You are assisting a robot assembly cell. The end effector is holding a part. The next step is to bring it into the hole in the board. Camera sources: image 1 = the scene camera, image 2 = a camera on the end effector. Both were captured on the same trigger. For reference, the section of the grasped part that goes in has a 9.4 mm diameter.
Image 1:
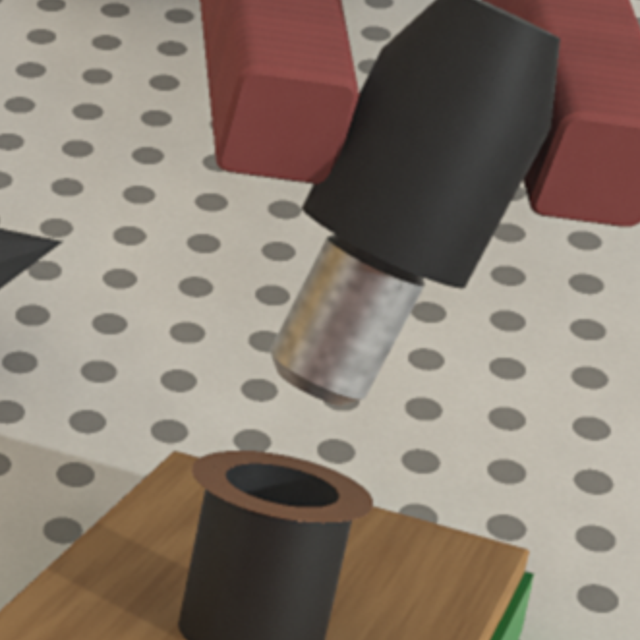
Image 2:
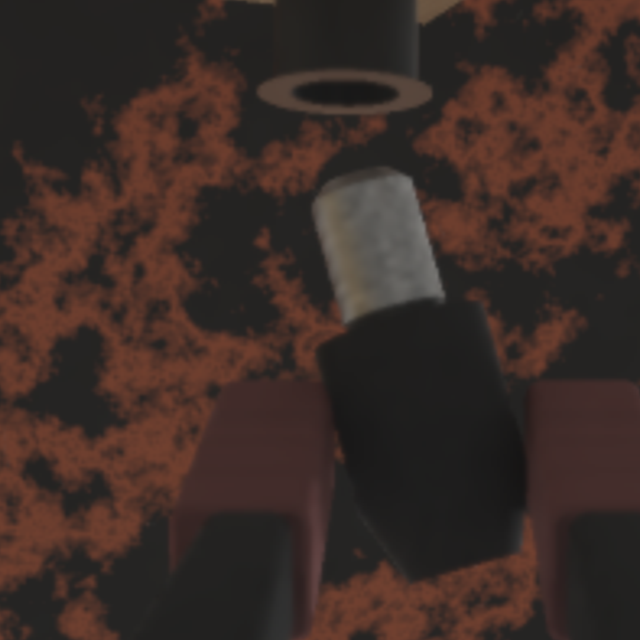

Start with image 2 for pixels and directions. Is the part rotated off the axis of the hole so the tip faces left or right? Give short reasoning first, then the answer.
Tip at (357, 179)
30 mm back along its center line: (446, 500)
If it were straight, that would be at (355, 513)
The difference has a component of 90.7 px right
At about 11.27 px/mm, that's 90.7 / 11.27 = 8.0 mm
Its tail end leans asin(8.0 / 30) = 15° that way, so its tip points left
Answer: Left

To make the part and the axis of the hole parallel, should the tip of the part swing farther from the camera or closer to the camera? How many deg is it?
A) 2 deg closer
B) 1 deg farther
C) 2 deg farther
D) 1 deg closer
A

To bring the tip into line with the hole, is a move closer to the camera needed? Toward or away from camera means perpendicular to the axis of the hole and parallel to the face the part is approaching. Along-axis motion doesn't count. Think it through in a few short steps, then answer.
Image 2: tip at (357, 179), hole at (345, 93)
Image 1: tip at (310, 387), hole at (282, 485)
Let g be the gap along the axis, d the offset away from image 2's camera, and s the offset to the right in image 2
s ≈ 1.1 mm
In image 2 it looks 7.7 mm out along the axis: 0.97 g + 0.25 d = 7.7
In image 1 it looks 9.0 mm out along the axis: 0.94 g - 0.33 d + 0.06 s = 9.0
Solving: g = 8.6 mm, d = -2.6 mm
Answer: No
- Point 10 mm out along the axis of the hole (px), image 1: (304, 380)
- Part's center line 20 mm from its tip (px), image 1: (415, 184)
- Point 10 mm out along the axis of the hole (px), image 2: (344, 200)
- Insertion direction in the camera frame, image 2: [0.00, -0.99, 0.10]
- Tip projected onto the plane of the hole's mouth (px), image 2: (357, 86)
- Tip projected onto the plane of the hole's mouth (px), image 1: (291, 476)
